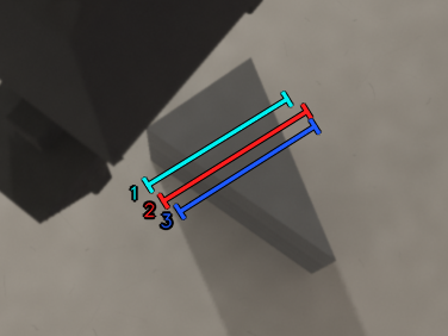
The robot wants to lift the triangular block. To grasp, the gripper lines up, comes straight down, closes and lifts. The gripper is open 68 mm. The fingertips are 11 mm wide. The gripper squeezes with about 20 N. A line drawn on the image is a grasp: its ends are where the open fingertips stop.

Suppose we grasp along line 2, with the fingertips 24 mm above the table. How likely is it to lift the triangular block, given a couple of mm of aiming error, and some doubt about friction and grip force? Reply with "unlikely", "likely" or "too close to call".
likely
